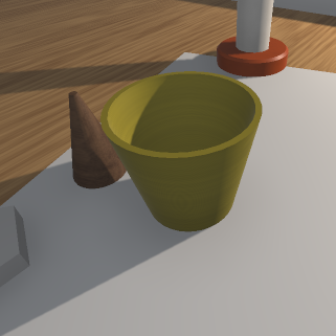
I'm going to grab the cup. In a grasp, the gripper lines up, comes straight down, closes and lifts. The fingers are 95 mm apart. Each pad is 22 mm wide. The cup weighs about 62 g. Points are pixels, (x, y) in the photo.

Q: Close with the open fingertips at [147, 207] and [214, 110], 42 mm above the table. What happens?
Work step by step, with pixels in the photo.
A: Way in: clear.
The fingers overlap it by 31 mm from their tips.
Width at the pads: 81 mm
Once gripped, the pads press on it head-on.
Weight: about 62 g
Center of mass: [187, 160], 0 mm horizontally from the middle of where it's gripped
The pads can hold that.
Answer: It's held firmly, and lifts cleanly.
